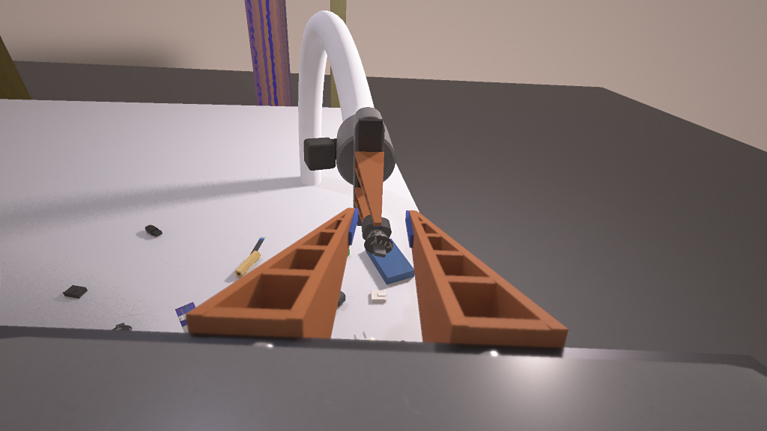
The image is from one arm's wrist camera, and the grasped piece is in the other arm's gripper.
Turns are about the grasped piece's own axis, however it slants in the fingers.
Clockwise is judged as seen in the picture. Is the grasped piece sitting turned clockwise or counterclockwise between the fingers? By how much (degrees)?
Clockwise, 17°
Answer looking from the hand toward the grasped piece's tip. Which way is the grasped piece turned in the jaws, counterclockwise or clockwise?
Counterclockwise
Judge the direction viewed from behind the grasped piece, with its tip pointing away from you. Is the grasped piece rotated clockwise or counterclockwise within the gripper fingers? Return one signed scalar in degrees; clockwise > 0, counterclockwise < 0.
-17
